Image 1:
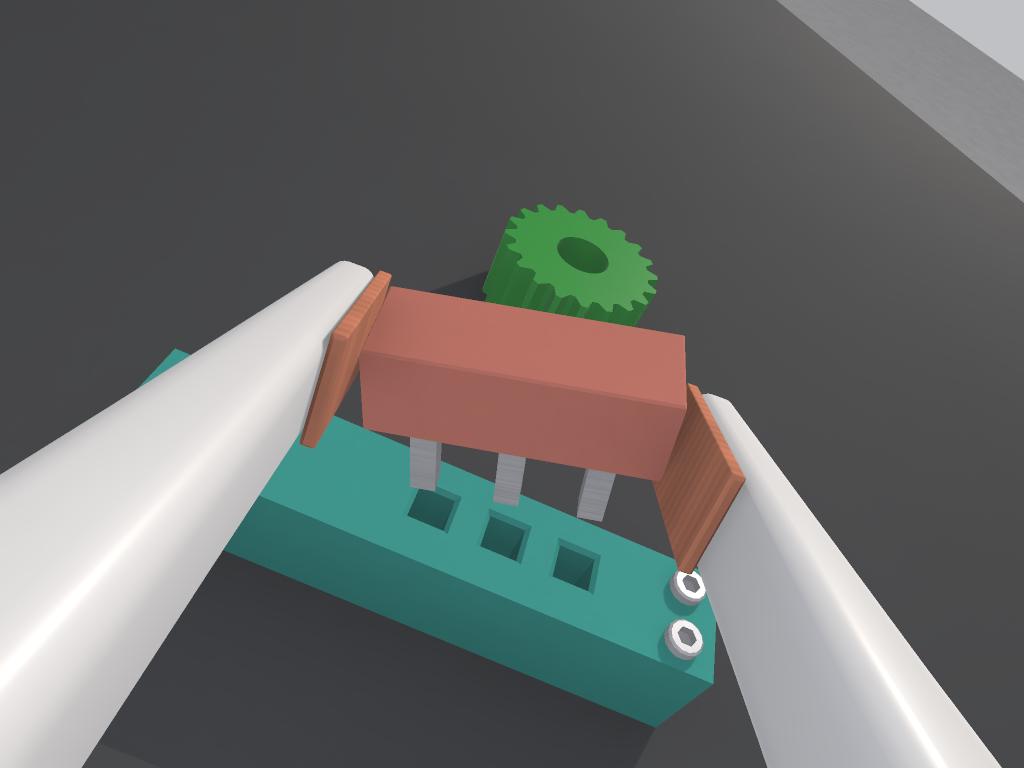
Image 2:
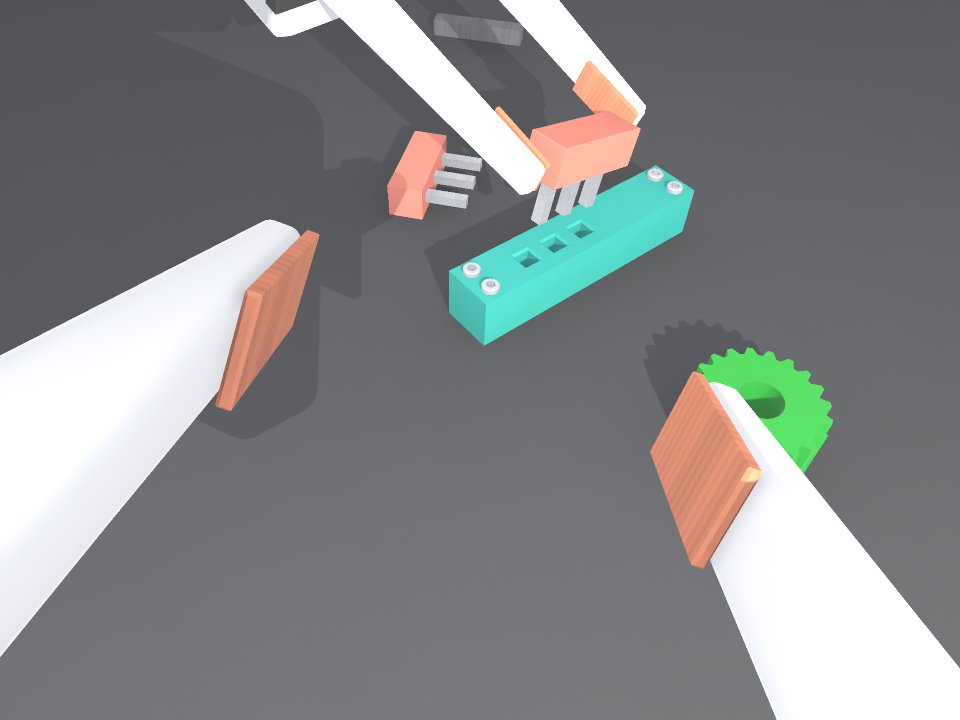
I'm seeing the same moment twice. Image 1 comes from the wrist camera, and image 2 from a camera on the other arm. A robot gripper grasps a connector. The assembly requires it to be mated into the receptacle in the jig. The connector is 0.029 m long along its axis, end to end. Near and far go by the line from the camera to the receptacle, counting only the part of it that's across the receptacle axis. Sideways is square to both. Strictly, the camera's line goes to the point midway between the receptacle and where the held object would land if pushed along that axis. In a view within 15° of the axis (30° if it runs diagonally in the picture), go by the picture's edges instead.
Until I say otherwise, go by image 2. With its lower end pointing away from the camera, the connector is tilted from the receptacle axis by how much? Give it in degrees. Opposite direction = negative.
-10
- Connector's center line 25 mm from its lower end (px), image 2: (585, 139)
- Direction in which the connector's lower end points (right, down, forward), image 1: [-0.09, 0.72, 0.68]
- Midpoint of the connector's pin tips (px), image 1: (507, 494)
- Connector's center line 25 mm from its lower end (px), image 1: (525, 365)
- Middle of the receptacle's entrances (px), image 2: (554, 242)
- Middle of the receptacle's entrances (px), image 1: (504, 535)
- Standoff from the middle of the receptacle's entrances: 11 mm
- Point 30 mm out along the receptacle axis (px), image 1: (577, 413)
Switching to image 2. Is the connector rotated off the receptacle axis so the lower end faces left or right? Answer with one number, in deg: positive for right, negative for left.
-9
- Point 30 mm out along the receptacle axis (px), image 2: (564, 165)
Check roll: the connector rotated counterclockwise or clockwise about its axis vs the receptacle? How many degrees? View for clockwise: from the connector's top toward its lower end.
Counterclockwise, 5°
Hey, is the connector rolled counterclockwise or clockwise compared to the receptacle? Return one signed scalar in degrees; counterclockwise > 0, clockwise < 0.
5
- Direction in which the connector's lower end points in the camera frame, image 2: [-0.20, 0.75, 0.63]
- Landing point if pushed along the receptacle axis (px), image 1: (485, 533)
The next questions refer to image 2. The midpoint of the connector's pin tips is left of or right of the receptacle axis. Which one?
Right
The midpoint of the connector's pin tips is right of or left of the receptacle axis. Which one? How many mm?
Right, 1 mm
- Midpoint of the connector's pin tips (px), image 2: (562, 212)
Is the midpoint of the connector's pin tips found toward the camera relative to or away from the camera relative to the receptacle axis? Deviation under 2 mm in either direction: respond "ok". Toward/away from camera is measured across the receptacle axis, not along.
Away
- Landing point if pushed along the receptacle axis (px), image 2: (559, 237)
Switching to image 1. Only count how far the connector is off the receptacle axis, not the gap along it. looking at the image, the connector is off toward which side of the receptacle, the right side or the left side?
the left side
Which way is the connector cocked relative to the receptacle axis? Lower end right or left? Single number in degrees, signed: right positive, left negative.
13
